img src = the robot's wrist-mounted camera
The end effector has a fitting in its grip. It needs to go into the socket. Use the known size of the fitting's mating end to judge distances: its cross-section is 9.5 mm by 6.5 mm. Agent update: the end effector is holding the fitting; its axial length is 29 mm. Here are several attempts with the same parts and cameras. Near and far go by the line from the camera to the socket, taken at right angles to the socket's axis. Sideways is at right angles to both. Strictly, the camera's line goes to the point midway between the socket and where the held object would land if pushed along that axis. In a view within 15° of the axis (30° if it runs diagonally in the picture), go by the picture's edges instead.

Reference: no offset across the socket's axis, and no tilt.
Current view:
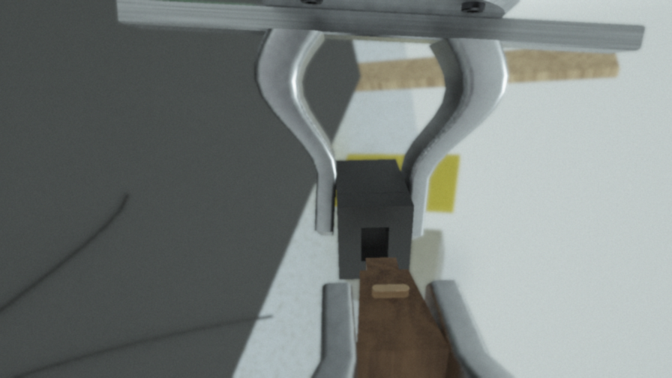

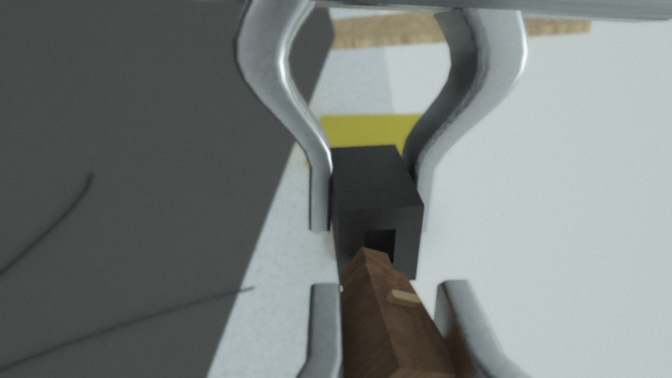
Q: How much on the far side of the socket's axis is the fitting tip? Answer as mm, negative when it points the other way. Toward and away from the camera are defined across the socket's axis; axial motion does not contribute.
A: 1.1
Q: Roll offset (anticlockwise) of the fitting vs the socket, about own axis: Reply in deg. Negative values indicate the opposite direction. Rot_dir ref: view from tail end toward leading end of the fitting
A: -30
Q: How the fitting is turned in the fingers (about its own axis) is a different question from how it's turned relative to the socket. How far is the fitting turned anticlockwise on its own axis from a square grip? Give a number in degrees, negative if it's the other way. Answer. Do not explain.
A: -31
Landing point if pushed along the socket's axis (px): (361, 255)
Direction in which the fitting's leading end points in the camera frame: [-0.18, -0.63, 0.75]
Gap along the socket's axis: 2.5 mm

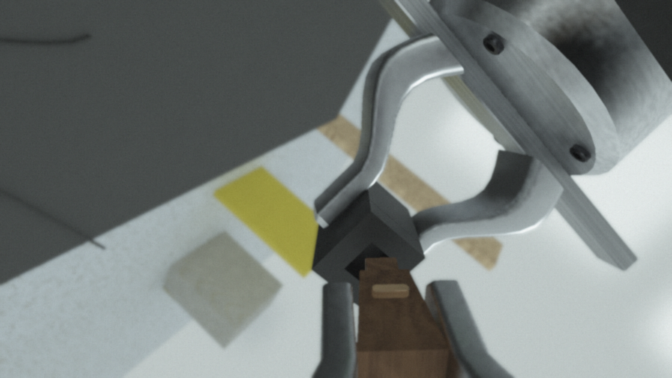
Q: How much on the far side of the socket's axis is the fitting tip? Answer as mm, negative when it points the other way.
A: -2.2
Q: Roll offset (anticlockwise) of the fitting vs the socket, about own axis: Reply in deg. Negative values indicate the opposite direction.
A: 43
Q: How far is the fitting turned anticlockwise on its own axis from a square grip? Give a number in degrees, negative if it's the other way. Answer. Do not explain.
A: 0
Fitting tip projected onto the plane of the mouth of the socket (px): (377, 255)
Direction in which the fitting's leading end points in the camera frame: [-0.01, -0.44, 0.90]
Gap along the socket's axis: 8.6 mm

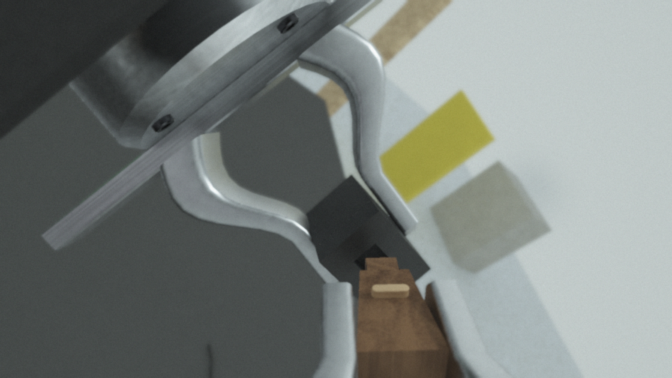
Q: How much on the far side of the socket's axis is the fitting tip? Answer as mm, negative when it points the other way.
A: -1.8
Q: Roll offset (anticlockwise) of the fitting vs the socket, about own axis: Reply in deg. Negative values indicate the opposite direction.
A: -38
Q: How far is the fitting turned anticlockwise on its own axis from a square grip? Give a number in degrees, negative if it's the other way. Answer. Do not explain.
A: 0
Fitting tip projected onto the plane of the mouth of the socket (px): (372, 260)
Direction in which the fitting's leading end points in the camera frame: [-0.01, -0.44, 0.90]
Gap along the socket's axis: 6.4 mm

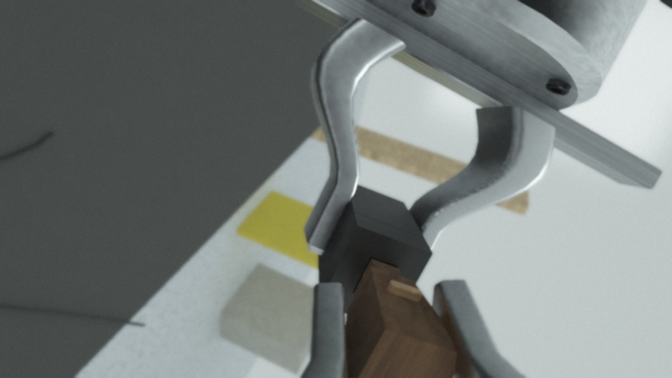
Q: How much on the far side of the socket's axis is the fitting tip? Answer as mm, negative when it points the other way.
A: 0.0
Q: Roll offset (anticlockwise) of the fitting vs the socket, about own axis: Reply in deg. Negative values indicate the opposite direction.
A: 0
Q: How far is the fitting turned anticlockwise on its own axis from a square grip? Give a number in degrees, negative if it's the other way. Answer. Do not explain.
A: -24
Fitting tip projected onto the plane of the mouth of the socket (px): (375, 279)
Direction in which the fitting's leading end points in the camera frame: [-0.05, -0.35, 0.94]
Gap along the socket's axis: 0.2 mm

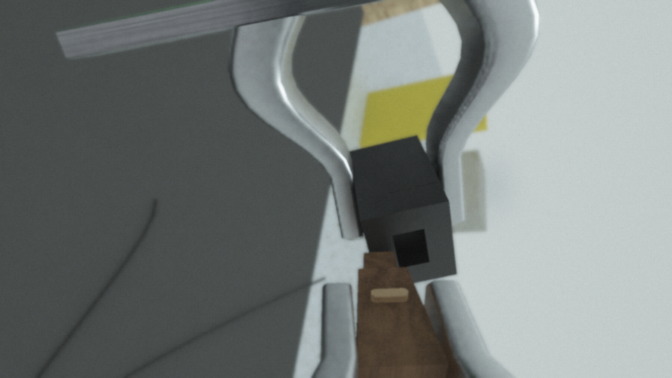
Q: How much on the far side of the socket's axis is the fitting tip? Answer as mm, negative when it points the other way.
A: 2.5
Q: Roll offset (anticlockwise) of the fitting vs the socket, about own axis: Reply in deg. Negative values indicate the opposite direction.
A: -13
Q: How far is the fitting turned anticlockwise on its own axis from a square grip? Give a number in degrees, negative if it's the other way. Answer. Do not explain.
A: -1
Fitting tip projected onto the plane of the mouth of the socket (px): (377, 265)
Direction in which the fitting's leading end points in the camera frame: [-0.04, -0.56, 0.83]
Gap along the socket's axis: 0.6 mm

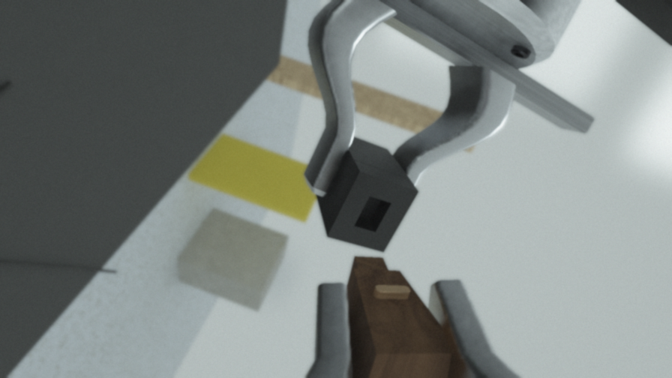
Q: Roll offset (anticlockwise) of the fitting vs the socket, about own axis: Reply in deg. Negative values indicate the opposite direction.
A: 13
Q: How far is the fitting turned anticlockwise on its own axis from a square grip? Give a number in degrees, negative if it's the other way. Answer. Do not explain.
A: -12
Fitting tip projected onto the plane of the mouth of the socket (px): (343, 217)
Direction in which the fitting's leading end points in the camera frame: [-0.17, -0.47, 0.87]
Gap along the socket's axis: 22.8 mm

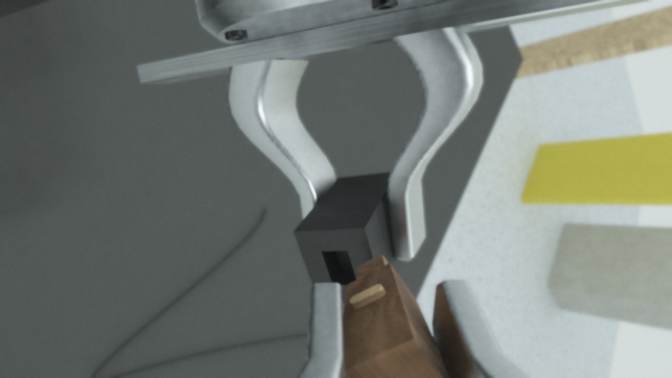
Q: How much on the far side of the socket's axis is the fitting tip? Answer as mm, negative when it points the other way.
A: -5.8
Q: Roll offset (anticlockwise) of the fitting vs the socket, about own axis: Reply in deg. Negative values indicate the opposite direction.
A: 16
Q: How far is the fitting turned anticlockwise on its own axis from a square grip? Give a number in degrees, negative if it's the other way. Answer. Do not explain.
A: 31
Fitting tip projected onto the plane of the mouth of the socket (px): (382, 269)
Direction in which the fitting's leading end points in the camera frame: [-0.01, -0.44, 0.90]
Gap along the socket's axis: 1.9 mm
